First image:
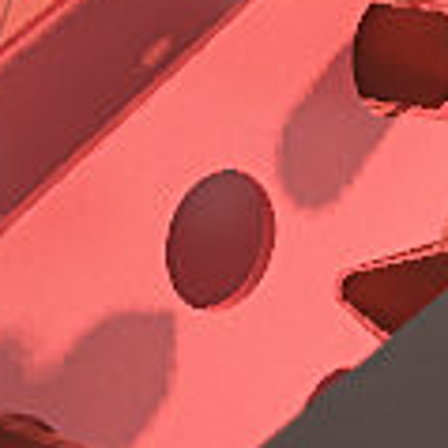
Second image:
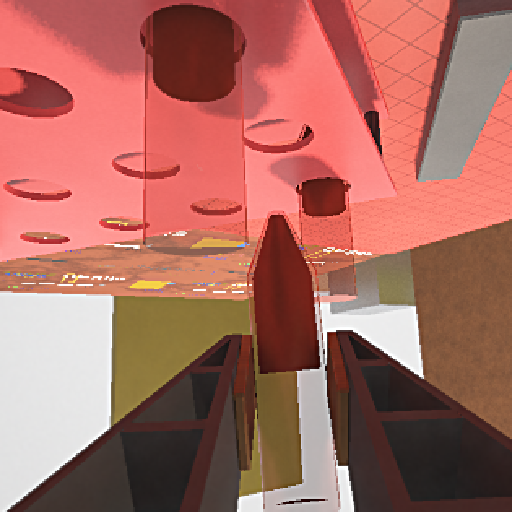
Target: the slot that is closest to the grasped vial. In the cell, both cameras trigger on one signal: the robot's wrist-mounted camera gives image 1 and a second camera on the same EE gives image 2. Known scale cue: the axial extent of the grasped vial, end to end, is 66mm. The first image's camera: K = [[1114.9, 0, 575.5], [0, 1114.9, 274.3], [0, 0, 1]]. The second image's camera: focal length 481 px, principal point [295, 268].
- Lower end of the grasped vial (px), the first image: [344, 286]
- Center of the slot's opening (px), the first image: [223, 241]
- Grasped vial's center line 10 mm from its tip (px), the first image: [413, 301]
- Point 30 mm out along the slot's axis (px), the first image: [416, 291]
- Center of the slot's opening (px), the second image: [277, 137]
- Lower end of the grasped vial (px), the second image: [276, 213]
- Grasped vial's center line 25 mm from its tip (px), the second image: [285, 317]
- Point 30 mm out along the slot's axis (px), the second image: [283, 254]
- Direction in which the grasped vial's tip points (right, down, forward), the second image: [-0.09, -0.98, 0.20]
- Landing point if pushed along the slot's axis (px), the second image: [272, 136]
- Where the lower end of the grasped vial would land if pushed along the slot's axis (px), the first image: [220, 253]
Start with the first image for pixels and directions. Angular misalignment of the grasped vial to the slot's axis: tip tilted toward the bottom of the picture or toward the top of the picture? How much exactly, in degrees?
Down, 1.9°
